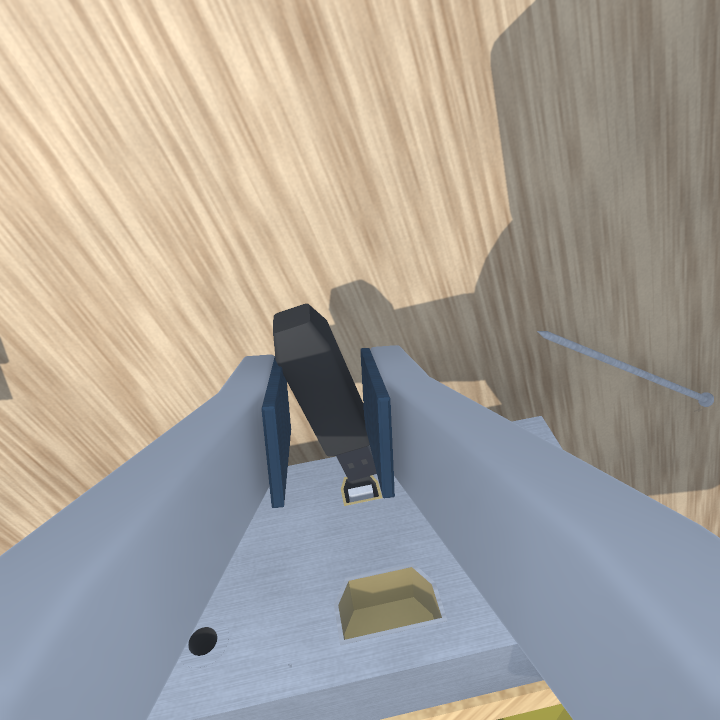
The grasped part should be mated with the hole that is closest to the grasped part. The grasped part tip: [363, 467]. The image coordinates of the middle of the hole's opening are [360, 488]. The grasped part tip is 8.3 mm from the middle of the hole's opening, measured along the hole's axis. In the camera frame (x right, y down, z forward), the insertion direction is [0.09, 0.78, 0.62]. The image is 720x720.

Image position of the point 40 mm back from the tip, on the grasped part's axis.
[306, 350]
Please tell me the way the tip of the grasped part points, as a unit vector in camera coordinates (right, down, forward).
[0.31, 0.74, 0.60]
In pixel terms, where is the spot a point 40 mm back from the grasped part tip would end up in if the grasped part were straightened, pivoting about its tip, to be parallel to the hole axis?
[347, 341]
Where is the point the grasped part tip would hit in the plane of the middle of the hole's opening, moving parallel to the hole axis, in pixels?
[365, 488]
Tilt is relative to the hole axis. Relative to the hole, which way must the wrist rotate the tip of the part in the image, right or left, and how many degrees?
Left, 13 degrees
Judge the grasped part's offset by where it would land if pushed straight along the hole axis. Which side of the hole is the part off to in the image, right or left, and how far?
Right, 2 mm
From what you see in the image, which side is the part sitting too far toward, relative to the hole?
The right
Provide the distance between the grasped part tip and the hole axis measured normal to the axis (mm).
2 mm
